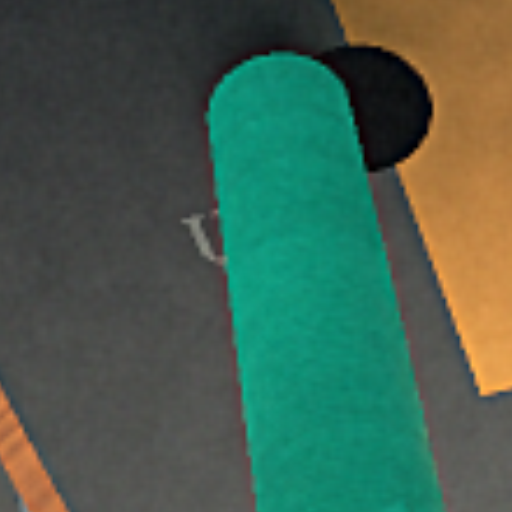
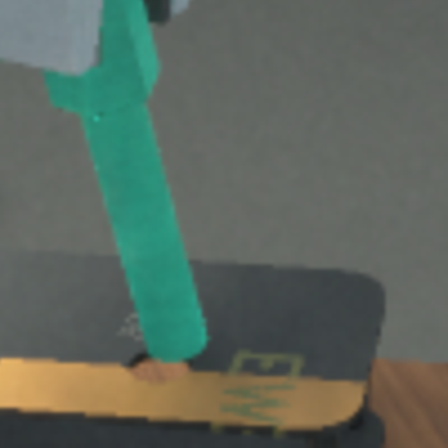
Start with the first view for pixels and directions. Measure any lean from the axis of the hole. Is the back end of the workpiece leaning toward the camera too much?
No

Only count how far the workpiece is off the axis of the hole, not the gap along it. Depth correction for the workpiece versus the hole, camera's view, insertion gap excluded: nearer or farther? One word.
nearer

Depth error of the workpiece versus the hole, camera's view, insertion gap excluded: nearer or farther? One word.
farther

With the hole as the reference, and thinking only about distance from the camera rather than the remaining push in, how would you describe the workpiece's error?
Further from the camera than the target

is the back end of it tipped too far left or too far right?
right

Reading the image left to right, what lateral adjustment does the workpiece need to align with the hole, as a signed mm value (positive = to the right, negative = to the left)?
+5.1 mm
